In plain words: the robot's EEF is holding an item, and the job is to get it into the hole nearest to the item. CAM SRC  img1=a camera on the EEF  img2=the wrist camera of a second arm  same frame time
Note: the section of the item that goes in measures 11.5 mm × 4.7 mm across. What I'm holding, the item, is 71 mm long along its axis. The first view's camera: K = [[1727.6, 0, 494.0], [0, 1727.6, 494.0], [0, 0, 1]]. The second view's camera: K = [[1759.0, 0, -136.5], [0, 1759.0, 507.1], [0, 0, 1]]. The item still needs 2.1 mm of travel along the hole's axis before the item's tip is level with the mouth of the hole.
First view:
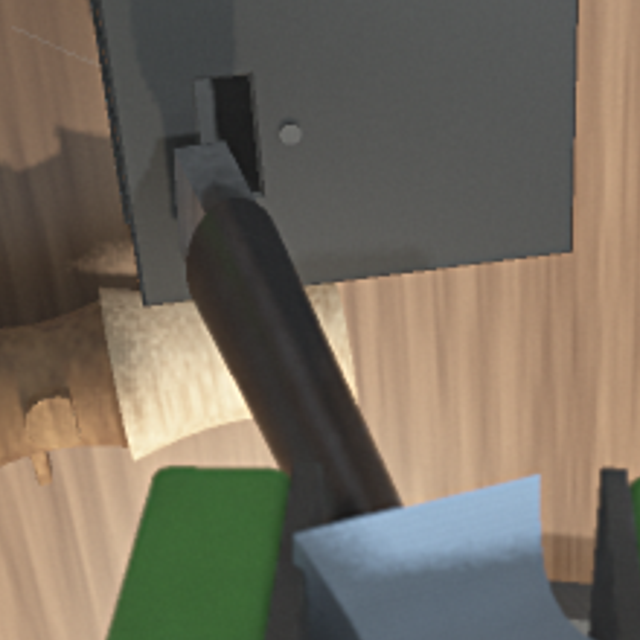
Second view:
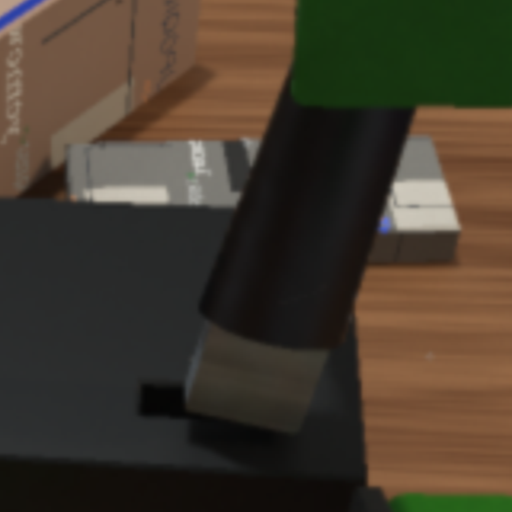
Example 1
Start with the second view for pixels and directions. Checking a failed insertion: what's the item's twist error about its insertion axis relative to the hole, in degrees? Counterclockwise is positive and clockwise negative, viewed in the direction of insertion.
-2°

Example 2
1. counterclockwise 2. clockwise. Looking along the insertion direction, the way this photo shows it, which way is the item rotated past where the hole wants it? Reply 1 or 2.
2

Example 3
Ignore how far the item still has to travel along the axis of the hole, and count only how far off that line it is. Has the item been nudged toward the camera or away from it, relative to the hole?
Toward it

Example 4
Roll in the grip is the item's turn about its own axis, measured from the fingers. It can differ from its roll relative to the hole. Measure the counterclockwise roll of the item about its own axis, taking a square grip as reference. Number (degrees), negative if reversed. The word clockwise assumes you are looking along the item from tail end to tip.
-4

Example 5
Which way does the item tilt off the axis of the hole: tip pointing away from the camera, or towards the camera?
Towards

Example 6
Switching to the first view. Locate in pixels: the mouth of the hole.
(228, 139)

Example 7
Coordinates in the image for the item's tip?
(200, 194)

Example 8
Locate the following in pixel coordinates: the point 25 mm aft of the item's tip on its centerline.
(285, 370)

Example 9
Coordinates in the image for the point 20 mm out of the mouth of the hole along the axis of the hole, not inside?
(257, 244)

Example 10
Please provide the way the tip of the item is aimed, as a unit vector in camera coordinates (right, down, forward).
[-0.39, -0.69, 0.61]

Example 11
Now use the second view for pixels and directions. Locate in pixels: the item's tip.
(240, 409)

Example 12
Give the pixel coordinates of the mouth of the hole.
(197, 400)

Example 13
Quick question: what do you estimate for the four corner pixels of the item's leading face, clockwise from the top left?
(187, 385), (293, 409), (294, 434), (186, 410)

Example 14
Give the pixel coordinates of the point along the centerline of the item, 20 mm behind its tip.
(300, 237)

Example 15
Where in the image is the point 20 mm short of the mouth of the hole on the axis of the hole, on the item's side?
(215, 246)

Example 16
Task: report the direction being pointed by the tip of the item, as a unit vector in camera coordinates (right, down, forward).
[-0.15, 0.77, 0.62]

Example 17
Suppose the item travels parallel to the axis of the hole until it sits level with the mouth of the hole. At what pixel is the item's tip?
(238, 424)

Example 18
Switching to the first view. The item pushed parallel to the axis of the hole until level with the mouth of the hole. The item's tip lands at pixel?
(197, 183)
